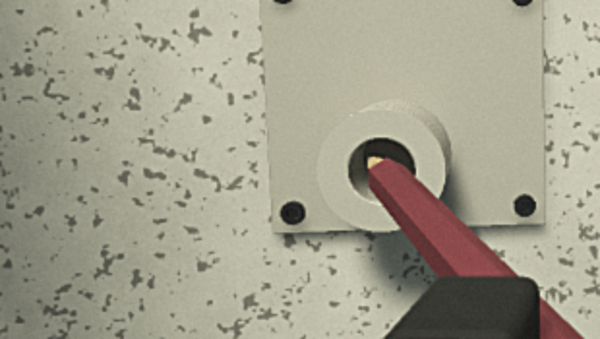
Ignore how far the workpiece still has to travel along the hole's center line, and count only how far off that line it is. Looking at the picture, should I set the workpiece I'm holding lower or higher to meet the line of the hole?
lower
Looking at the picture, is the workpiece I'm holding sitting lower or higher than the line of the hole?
higher
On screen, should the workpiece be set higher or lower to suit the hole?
lower
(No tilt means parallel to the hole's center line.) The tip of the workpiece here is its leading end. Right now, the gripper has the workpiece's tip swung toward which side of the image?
Left
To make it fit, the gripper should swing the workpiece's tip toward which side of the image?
Right
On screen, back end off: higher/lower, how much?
Lower, 4°
